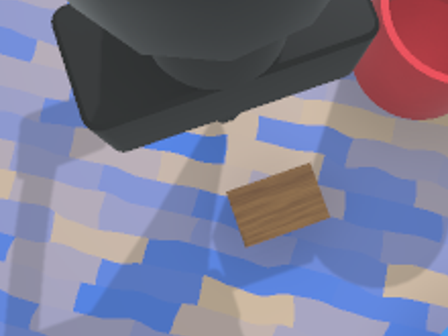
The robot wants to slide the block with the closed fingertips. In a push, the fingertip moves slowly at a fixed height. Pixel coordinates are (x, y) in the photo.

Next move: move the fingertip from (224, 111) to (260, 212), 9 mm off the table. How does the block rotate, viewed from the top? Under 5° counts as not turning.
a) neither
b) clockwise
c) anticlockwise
c
